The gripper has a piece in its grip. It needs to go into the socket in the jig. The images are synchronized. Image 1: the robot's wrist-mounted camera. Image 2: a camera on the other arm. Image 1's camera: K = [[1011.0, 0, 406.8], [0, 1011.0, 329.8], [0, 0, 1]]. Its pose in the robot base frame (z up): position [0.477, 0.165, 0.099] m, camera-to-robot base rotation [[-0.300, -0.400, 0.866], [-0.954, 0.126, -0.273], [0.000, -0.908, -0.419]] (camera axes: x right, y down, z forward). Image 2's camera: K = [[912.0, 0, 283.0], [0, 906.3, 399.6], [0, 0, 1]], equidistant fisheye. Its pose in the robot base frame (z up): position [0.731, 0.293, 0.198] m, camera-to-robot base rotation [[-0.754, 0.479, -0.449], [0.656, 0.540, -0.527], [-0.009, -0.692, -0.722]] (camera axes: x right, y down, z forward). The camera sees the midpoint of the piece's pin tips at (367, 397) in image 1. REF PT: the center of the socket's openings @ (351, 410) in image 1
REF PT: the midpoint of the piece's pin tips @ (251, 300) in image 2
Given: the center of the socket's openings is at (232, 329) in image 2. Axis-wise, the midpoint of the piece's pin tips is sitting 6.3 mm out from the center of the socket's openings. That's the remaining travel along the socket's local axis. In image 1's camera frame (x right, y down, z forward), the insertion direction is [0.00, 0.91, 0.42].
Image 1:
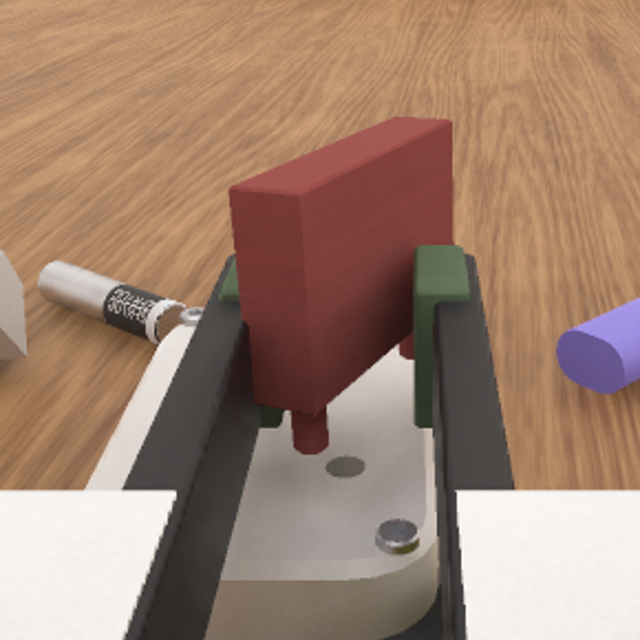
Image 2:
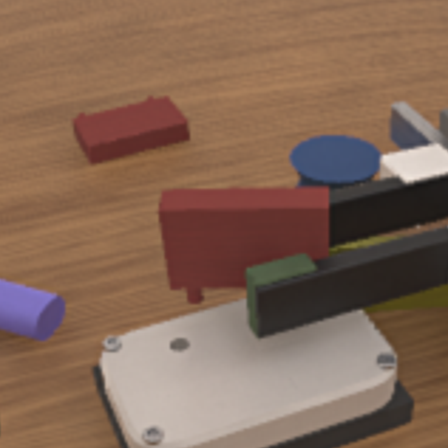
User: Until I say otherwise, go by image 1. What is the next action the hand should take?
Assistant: Swing the piece's tail end 2 degrees nearer to the camera, pivoting on its lower end. Turn it 25 degrees anticlockwise, as seen from its tail end. Move the piece 2.5 mm to the left and 7.6 mm further from the camera. Then guide it straight in.

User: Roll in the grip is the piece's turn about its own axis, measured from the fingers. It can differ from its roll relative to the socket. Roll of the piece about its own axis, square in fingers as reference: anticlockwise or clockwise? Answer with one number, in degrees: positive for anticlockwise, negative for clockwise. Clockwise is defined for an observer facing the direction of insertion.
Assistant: -25
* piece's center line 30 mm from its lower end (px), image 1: (356, 201)
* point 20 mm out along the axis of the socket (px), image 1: (348, 293)
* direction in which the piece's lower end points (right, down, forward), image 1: [0.03, 0.92, 0.38]
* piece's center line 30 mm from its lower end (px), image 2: (245, 219)
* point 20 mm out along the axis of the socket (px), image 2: (229, 275)
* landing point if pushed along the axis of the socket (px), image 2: (252, 316)
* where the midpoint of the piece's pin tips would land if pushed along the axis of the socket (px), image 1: (368, 434)
